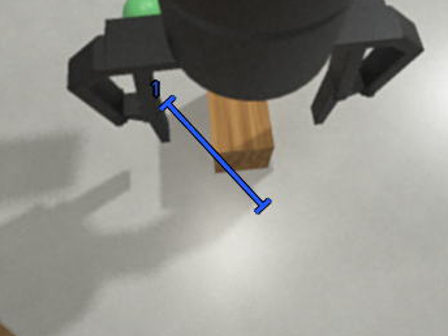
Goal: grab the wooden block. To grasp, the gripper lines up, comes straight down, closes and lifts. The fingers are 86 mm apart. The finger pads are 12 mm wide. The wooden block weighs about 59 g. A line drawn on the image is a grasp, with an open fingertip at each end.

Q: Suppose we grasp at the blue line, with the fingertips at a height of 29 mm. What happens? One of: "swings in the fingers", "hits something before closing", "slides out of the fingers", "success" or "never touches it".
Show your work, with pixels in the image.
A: Open fingertips: (167, 103) and (262, 206)
Way in: clear.
The fingers overlap it by 20 mm from their tips.
They meet a corner or a slope.
That's too steep for friction to hold.
Answer: slides out of the fingers
